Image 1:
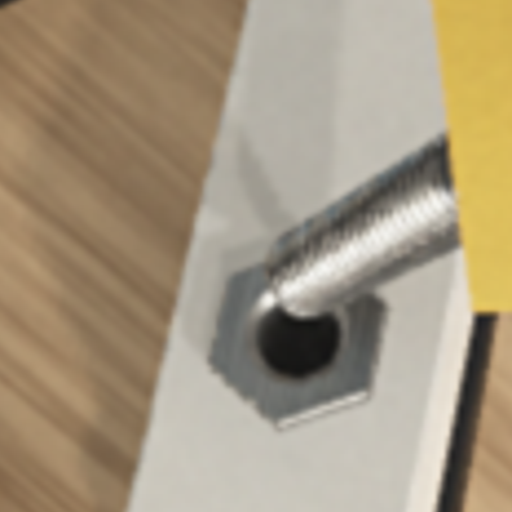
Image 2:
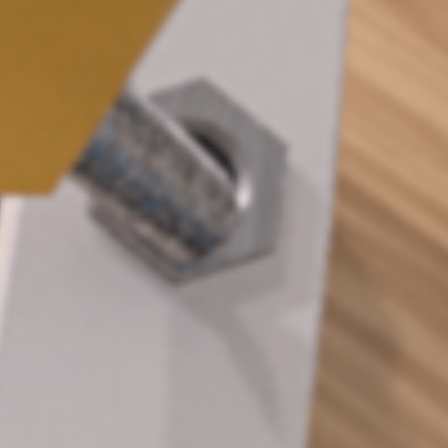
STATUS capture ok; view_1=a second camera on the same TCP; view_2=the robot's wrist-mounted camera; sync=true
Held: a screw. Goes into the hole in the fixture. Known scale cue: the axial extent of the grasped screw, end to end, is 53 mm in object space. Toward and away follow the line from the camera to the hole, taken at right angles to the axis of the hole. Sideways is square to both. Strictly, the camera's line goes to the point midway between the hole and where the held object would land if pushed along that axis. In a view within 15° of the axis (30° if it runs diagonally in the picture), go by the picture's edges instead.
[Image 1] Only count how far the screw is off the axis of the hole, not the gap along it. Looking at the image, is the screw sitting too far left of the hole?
No
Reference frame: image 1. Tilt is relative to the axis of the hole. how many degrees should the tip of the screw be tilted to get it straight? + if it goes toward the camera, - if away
+19.4°
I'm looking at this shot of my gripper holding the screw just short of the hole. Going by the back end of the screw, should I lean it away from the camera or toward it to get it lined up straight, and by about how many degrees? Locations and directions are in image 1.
Away from the camera, 19.4°
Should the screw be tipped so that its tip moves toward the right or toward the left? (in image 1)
Its tip should move toward the right.
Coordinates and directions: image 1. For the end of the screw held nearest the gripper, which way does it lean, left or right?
right
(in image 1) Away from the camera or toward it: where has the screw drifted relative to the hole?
Away from it
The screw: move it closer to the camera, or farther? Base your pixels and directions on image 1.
Closer
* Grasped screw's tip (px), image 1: [302, 275]
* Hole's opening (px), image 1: [297, 333]
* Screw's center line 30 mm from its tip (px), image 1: [439, 198]
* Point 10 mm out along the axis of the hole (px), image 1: [282, 305]
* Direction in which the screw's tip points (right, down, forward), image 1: [-0.53, 0.08, 0.84]
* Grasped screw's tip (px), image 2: [194, 214]
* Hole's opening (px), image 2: [192, 174]
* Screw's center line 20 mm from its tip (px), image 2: [109, 140]
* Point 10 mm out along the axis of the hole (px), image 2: [215, 140]
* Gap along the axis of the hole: 4.1 mm
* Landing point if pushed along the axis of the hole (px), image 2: [185, 226]
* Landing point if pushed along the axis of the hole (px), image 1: [307, 287]
